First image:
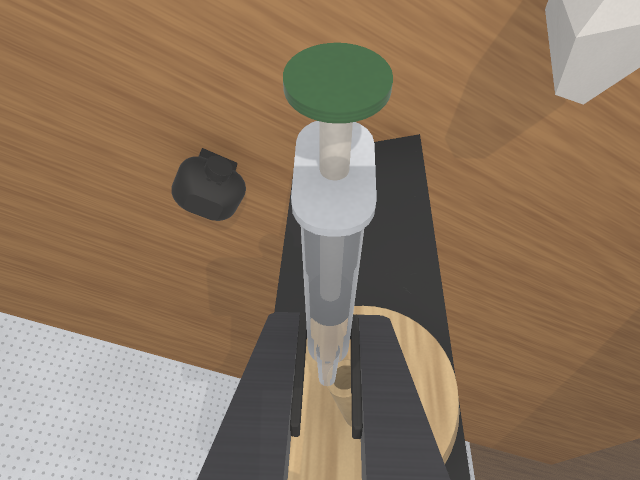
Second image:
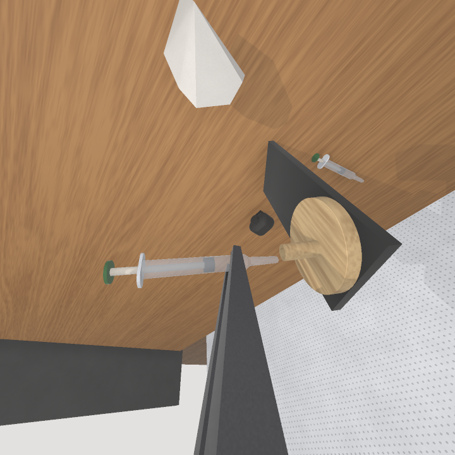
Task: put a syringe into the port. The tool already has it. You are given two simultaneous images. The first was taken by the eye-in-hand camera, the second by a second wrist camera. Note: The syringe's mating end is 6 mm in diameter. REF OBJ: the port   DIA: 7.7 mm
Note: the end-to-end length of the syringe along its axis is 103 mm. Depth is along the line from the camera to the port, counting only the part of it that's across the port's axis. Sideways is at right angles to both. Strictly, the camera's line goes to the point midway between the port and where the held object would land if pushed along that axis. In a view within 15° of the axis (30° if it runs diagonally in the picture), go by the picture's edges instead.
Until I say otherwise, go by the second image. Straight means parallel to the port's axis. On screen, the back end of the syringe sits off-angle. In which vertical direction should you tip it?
Down
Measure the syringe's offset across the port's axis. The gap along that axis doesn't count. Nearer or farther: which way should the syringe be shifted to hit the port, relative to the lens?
Nearer
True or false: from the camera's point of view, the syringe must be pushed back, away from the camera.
False
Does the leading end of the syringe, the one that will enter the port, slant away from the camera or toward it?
away
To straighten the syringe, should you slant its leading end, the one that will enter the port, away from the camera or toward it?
toward
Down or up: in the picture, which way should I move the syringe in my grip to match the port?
up
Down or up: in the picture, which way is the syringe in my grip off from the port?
down
